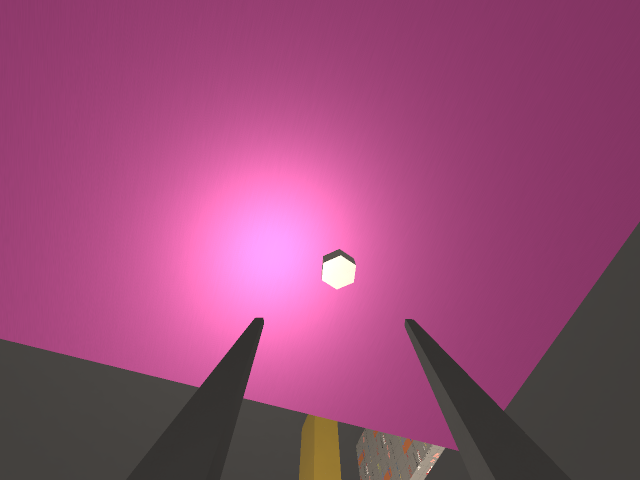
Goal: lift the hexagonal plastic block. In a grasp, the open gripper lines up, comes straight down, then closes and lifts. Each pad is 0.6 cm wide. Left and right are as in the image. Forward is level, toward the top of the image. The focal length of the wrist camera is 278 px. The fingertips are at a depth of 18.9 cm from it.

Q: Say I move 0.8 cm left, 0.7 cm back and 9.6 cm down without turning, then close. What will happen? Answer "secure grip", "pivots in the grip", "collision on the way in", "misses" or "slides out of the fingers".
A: secure grip

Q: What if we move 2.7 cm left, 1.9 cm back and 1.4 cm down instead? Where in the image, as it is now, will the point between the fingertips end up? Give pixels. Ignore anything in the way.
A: (296, 331)

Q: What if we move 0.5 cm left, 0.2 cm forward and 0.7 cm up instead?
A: (328, 324)
